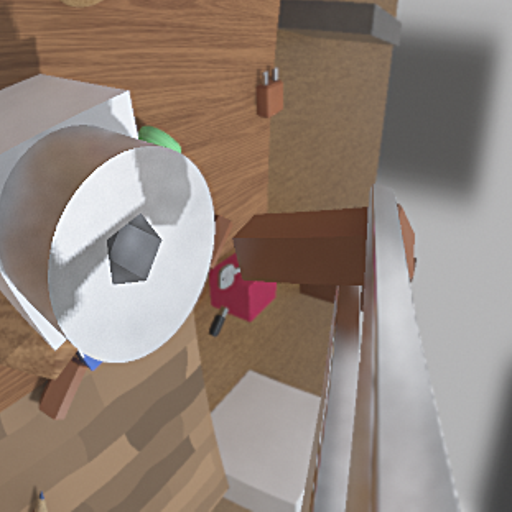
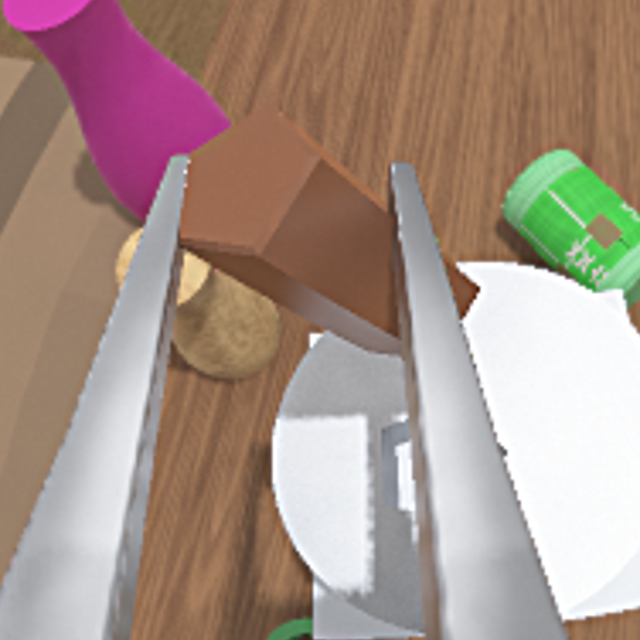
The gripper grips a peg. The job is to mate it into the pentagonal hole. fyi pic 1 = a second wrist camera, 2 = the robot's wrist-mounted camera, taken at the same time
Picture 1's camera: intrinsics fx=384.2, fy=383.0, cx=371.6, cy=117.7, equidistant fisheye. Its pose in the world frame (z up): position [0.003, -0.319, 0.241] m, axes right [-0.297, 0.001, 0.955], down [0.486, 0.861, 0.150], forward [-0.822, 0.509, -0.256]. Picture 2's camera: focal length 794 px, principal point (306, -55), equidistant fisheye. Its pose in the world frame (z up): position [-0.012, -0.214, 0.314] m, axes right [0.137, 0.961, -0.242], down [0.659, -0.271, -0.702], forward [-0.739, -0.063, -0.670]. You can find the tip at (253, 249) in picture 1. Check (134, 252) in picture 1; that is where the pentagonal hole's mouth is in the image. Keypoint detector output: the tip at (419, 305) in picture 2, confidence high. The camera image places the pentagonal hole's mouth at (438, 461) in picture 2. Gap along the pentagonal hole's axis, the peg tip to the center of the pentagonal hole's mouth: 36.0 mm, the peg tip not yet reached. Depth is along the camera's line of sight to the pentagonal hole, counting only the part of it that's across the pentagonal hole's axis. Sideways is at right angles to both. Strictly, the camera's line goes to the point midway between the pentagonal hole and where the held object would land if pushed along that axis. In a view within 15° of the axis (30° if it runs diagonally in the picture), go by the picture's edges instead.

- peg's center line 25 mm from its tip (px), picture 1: (317, 250)
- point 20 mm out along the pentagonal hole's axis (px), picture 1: (174, 273)
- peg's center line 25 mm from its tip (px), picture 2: (346, 257)
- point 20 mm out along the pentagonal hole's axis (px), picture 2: (428, 446)
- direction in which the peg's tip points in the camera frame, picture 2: [0.54, 0.63, 0.56]
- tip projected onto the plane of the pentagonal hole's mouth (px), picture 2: (439, 358)
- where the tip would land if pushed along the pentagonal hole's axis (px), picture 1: (176, 220)
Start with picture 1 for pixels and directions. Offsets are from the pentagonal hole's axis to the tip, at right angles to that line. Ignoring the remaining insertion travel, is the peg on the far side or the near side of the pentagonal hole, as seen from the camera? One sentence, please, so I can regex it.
It is on the far side.
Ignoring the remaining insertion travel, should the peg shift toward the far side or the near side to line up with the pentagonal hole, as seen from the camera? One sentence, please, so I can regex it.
It should shift toward the near side.
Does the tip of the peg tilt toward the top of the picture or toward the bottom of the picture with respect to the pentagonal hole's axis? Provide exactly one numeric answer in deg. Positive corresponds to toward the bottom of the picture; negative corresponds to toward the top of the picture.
13
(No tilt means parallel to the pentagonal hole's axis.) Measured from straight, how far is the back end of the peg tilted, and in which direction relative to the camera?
14°, toward the camera
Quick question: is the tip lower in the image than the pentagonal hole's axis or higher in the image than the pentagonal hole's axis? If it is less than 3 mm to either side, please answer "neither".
higher
